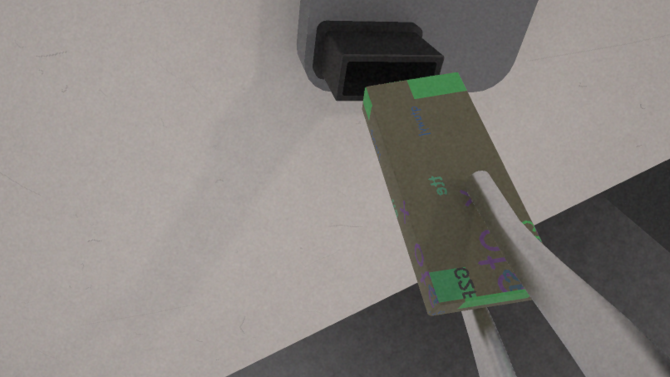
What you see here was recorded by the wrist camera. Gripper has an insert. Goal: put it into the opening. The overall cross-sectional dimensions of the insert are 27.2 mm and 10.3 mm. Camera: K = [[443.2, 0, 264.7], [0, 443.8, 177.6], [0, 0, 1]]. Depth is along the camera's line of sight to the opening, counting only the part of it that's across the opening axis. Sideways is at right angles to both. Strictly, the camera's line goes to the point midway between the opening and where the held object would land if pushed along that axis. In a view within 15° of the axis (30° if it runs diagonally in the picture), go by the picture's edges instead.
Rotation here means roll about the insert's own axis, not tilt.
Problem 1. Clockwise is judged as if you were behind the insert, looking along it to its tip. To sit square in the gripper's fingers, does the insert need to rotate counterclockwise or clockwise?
clockwise
